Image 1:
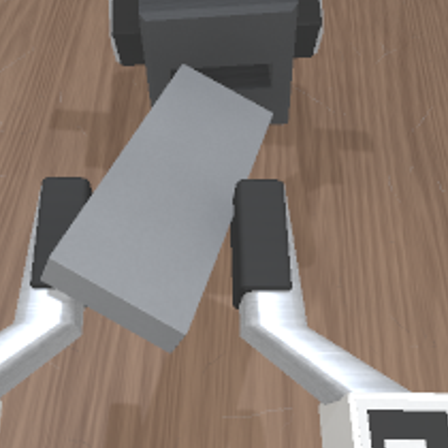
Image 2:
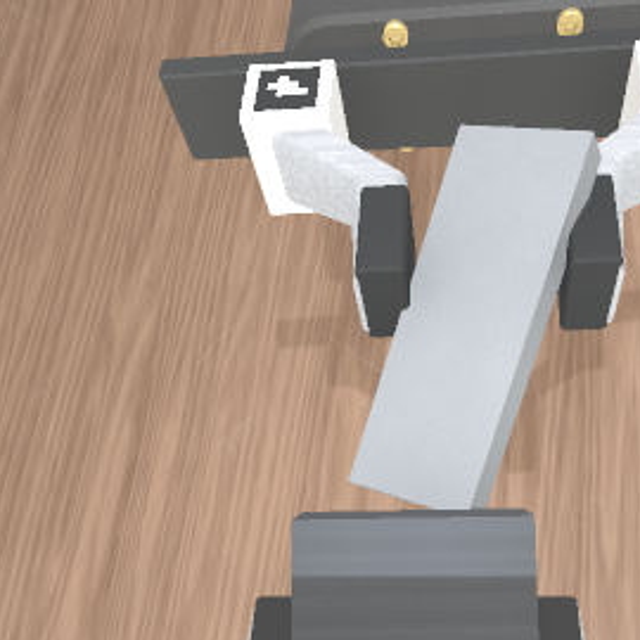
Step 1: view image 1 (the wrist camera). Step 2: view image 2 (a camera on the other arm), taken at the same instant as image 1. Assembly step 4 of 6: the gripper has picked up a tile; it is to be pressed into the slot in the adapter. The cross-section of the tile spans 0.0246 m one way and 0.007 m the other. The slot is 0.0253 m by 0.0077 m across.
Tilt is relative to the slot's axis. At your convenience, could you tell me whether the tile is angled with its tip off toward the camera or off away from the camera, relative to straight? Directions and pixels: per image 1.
Away
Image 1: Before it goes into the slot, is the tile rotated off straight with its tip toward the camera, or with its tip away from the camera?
It's rotated with its tip away from the camera.
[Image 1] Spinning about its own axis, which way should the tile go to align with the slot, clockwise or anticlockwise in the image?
It should go anticlockwise.
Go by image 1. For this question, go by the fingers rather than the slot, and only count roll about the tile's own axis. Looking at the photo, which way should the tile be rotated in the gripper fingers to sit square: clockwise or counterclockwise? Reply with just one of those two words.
counterclockwise
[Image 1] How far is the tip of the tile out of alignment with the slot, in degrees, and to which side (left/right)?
18 degrees, right
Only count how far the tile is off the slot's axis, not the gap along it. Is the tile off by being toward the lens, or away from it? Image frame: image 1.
Away from the lens, 2.2 mm.
